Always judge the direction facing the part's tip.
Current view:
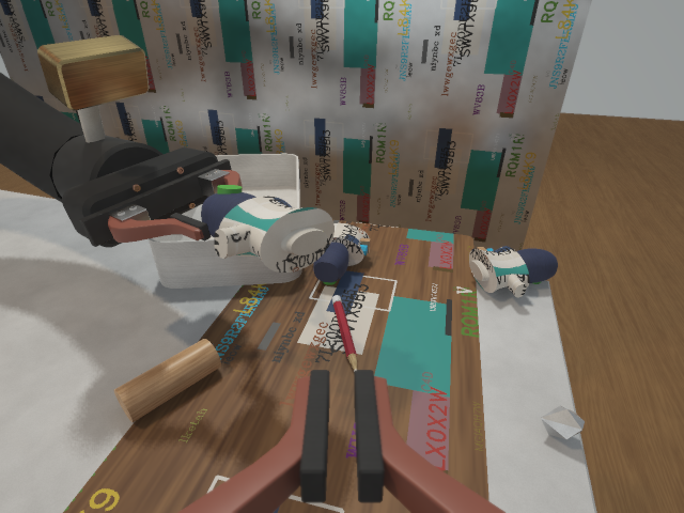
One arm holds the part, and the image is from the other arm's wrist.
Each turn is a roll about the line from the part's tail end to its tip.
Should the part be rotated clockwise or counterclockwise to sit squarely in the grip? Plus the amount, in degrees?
Counterclockwise, 17°

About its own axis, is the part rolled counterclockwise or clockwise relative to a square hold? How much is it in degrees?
Clockwise, 17°
